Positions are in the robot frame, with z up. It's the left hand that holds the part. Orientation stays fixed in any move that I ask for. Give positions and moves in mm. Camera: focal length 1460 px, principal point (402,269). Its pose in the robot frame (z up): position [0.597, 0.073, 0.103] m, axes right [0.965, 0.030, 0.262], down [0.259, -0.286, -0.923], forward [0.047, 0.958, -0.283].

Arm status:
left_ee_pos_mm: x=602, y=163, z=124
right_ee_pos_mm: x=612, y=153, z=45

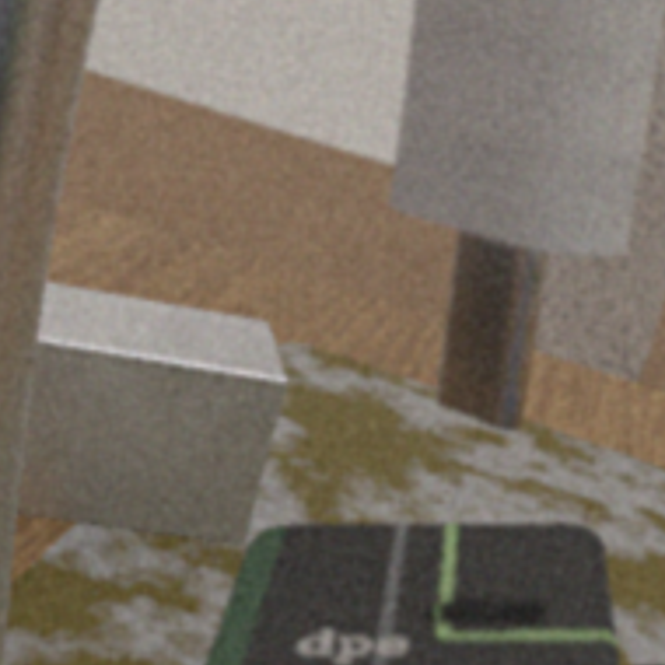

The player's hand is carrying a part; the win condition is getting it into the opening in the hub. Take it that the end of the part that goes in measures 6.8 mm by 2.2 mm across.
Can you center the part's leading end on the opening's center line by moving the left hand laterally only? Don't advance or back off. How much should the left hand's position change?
x=0, y=-3, z=0
